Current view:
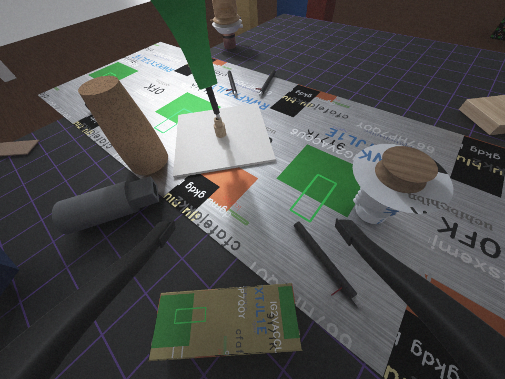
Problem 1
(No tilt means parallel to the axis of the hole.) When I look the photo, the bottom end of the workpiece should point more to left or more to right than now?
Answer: left
